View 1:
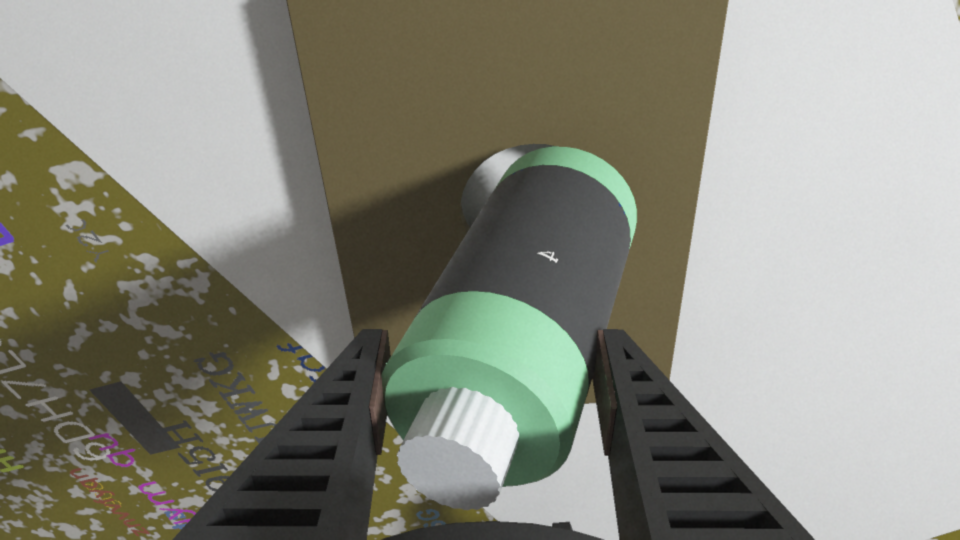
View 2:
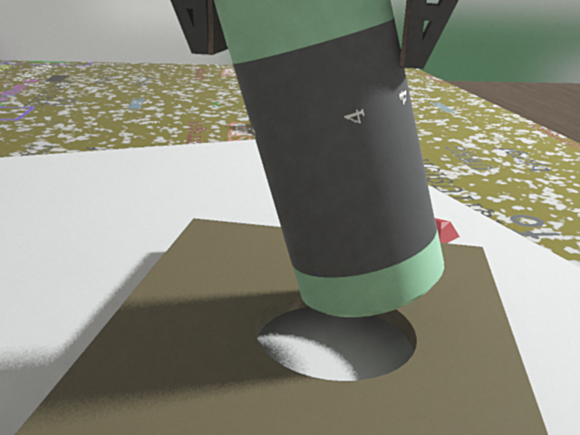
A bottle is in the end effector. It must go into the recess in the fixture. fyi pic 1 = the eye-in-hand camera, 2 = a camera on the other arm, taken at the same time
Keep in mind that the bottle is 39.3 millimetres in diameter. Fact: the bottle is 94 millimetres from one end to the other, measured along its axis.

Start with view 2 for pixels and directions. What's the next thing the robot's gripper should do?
Tilt the bottle's rear end 17.7° to the right, pivoting on its leading end. Move the bottle 8.6 mm to the left and 7.4 mm toward the viewer. Then push it straight in.
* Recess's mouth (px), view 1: (533, 209)
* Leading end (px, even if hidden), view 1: (566, 208)
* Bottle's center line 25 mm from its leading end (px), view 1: (543, 258)
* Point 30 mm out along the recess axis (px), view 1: (538, 270)
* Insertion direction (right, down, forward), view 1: [0.01, -0.60, 0.80]
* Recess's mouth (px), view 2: (335, 329)
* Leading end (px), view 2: (372, 282)
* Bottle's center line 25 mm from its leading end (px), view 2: (351, 197)
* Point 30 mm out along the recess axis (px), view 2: (343, 227)
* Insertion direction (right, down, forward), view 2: [-0.04, 0.92, 0.38]
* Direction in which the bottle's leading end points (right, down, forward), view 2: [0.26, 0.91, 0.32]
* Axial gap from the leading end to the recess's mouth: 11.5 mm
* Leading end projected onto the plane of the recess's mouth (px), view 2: (368, 318)
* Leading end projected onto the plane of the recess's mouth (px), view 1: (562, 187)
